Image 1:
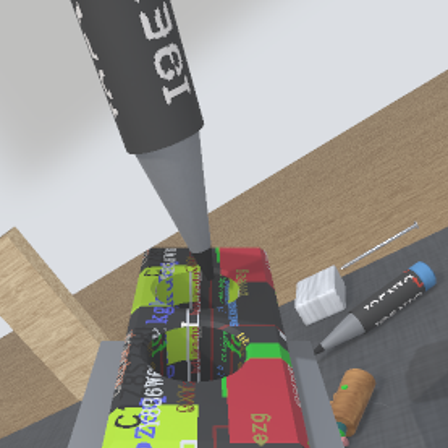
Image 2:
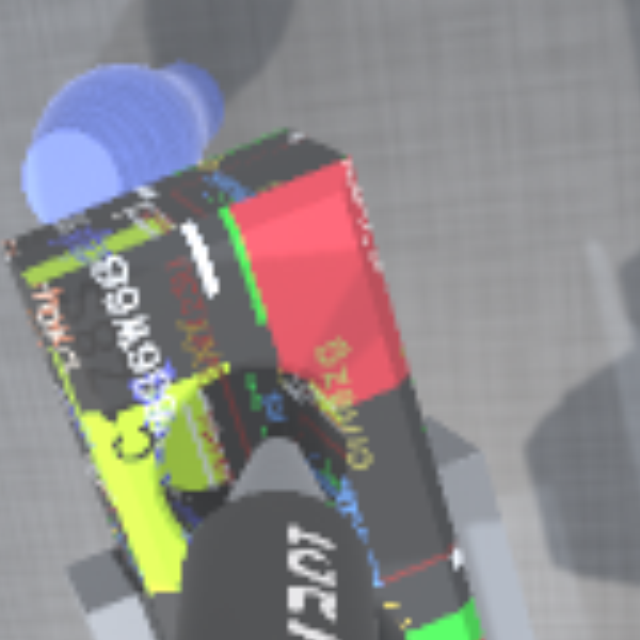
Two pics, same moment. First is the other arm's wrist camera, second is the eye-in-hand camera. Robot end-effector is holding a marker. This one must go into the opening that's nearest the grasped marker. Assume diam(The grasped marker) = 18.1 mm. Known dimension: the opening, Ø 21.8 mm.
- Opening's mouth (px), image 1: (197, 286)
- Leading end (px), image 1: (210, 278)
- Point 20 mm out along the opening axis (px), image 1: (196, 208)
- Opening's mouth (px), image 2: (256, 466)
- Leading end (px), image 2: (277, 428)
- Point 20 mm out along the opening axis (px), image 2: (307, 523)
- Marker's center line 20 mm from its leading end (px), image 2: (276, 505)
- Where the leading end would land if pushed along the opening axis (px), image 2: (276, 427)
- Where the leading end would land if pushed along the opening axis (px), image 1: (210, 280)
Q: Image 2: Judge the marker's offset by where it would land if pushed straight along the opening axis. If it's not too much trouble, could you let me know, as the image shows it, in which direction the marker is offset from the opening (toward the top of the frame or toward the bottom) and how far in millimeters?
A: Toward the top of the frame, 4.3 mm
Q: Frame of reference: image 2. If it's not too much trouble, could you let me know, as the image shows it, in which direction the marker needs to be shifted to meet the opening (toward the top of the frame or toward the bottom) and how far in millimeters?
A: Toward the bottom of the frame, 4.3 mm
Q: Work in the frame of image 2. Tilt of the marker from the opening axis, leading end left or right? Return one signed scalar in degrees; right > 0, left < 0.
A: +15
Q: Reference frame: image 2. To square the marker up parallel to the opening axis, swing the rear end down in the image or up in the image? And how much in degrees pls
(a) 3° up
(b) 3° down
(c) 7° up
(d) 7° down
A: c
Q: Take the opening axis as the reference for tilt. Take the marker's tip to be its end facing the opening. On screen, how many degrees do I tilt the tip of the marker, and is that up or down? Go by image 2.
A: 7°, down
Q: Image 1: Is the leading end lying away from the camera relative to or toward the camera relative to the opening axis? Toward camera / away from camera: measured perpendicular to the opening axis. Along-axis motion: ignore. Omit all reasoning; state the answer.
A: Away
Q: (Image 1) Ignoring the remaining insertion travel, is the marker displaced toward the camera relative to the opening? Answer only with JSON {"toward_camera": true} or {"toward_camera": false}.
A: {"toward_camera": false}
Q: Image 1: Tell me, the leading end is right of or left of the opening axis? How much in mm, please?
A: 3.5 mm right
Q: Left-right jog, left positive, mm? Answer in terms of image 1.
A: 3.5 mm
